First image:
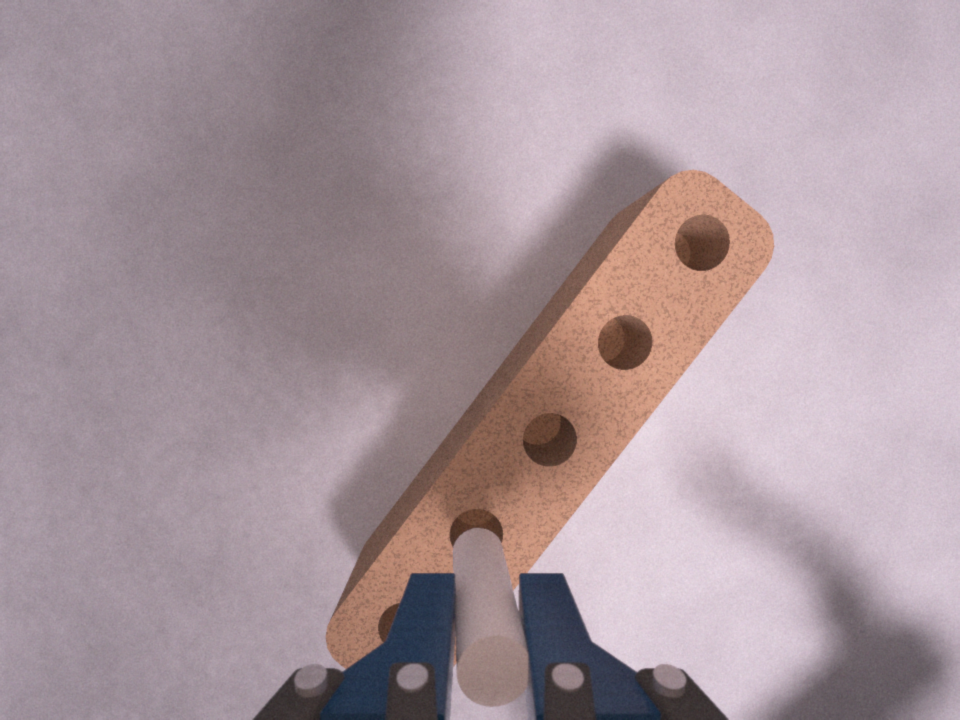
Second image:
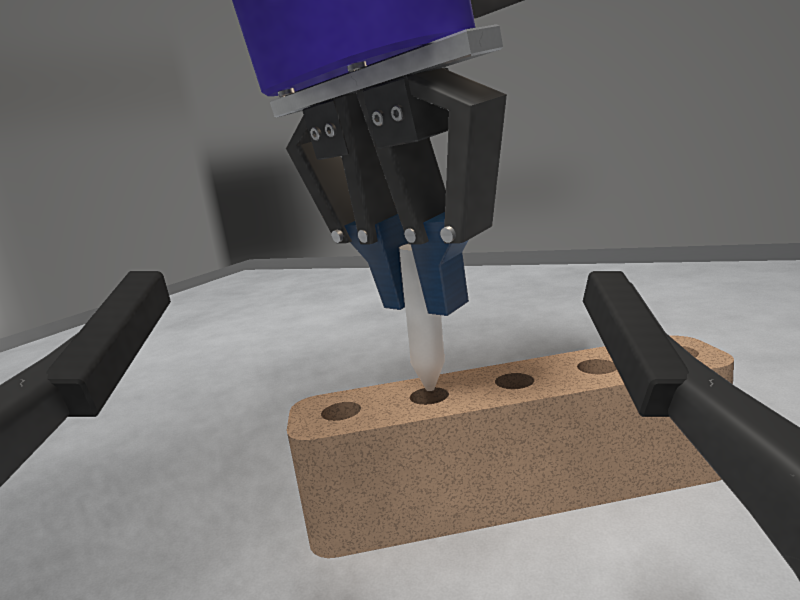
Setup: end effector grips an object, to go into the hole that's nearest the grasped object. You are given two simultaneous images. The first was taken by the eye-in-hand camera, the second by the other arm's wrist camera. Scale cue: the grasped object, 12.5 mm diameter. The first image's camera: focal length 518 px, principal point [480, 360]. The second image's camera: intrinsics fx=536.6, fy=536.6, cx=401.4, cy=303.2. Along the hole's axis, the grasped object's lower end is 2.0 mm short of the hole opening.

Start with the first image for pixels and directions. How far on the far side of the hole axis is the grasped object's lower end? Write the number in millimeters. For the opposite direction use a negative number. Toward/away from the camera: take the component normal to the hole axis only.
-1
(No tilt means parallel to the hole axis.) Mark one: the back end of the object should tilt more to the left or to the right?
left
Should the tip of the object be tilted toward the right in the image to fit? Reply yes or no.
yes
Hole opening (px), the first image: [476, 534]
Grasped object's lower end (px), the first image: [475, 533]
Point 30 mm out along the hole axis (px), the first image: [478, 593]
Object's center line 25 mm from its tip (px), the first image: [481, 580]
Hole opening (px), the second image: [429, 395]
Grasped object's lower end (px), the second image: [430, 389]
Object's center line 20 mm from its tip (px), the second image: [425, 339]
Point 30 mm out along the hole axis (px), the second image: [419, 319]
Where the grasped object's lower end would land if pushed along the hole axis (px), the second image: [430, 394]
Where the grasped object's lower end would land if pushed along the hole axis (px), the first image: [475, 530]
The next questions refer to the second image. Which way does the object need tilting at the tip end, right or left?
Right
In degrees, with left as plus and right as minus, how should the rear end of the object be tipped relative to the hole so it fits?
+2°
